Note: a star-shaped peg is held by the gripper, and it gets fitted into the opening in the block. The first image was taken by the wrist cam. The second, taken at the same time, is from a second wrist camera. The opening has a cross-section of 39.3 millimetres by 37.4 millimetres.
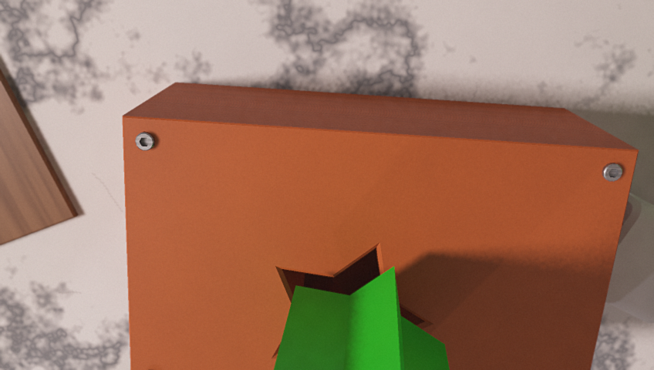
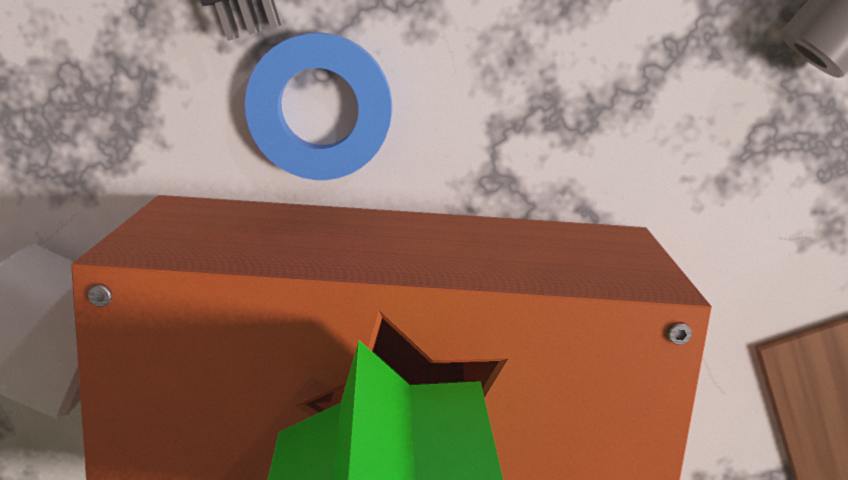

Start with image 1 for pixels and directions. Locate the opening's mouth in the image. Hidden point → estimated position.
[344, 318]
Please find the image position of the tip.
[360, 333]
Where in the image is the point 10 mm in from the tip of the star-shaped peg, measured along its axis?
[359, 356]
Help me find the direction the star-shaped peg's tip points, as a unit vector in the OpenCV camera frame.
[0.08, -0.30, 0.95]
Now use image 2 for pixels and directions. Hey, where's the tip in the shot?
[388, 432]
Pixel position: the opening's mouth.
[409, 413]
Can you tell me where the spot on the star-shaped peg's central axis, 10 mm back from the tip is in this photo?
[388, 461]
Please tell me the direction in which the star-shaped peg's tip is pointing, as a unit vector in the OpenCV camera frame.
[-0.04, -0.30, 0.95]
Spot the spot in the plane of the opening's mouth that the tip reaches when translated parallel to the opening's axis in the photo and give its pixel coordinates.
[390, 413]
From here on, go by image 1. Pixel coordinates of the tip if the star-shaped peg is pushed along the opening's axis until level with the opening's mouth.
[359, 318]
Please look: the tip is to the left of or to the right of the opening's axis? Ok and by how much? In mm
Right, 4 mm
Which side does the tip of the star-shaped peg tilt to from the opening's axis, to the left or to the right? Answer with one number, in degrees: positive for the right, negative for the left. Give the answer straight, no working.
3
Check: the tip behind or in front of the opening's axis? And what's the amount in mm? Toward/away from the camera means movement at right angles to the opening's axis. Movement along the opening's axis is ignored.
0 mm
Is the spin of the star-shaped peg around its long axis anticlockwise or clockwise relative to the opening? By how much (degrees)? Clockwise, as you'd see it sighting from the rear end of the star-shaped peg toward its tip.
0°
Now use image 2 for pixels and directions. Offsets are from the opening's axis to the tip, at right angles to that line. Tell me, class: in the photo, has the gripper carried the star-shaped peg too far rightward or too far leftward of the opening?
It has carried it too far leftward.
